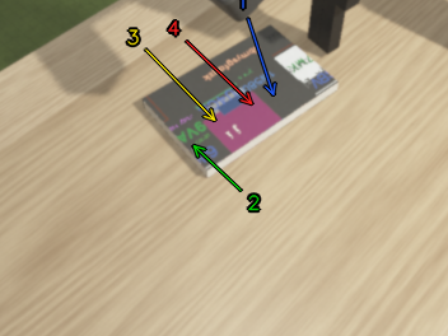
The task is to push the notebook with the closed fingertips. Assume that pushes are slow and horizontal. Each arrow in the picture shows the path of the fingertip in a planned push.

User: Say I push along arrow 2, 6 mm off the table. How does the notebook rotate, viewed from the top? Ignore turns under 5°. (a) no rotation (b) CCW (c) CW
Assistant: c
